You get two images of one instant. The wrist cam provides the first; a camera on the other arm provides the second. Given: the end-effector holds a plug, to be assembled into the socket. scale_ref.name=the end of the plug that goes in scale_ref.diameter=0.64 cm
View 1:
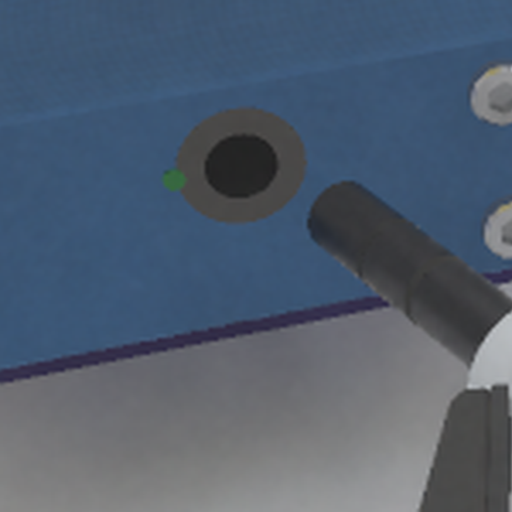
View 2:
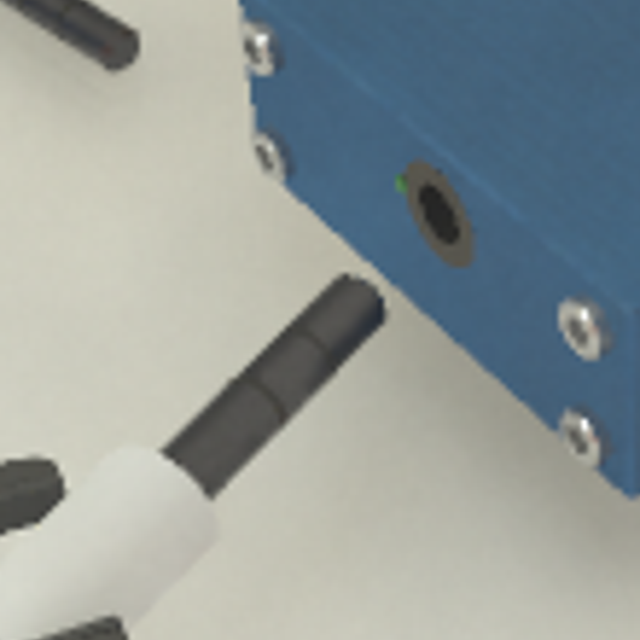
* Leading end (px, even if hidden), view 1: (334, 210)
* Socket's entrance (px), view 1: (241, 166)
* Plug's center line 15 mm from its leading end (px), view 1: (427, 283)
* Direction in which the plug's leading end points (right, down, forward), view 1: [-0.59, -0.38, 0.71]
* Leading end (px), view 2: (364, 296)
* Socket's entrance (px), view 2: (439, 214)
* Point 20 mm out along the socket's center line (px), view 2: (266, 299)
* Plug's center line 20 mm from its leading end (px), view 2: (234, 427)
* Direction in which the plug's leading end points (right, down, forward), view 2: [0.46, -0.58, 0.67]
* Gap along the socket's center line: 13 mm
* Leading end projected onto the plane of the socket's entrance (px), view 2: (478, 238)
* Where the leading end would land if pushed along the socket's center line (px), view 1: (310, 141)

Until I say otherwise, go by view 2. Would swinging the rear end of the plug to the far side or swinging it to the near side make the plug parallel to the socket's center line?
Far side

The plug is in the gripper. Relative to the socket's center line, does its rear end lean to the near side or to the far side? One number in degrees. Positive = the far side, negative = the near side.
-14

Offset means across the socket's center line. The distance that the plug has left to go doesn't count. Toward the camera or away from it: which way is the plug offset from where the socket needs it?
Toward

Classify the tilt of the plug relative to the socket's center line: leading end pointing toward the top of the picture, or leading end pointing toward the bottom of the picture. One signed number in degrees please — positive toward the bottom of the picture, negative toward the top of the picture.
-15
